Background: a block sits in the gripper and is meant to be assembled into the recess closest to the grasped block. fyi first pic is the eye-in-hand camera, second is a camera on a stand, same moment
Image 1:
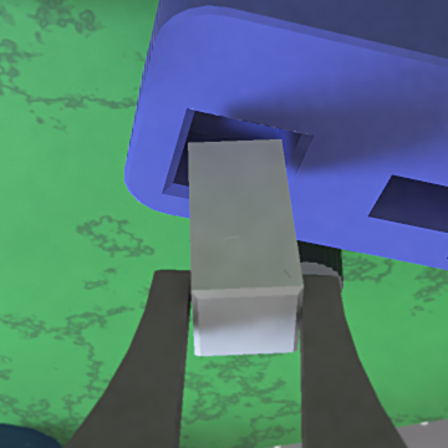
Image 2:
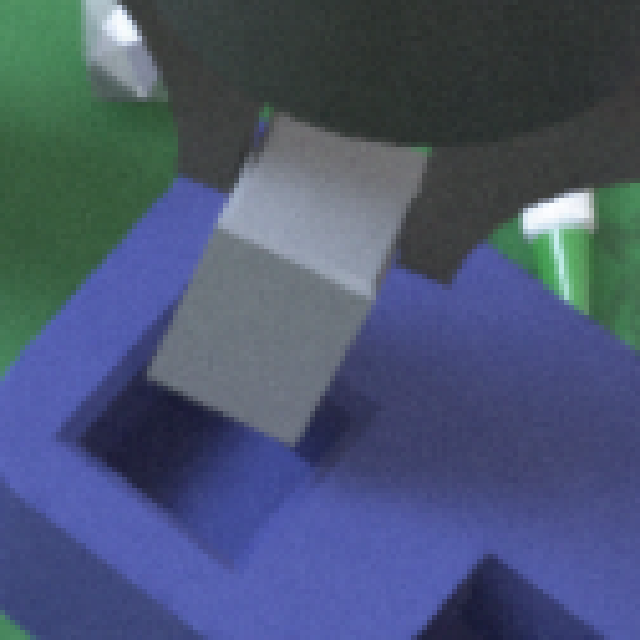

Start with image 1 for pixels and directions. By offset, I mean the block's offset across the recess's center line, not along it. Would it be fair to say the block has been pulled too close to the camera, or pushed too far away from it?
pulled
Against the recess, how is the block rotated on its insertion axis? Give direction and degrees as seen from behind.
Anticlockwise 15°
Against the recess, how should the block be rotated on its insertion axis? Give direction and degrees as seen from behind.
Clockwise 15°
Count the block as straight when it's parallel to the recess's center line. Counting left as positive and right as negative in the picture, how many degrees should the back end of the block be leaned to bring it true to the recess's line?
5°
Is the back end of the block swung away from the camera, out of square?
No
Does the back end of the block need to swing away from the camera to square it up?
Yes
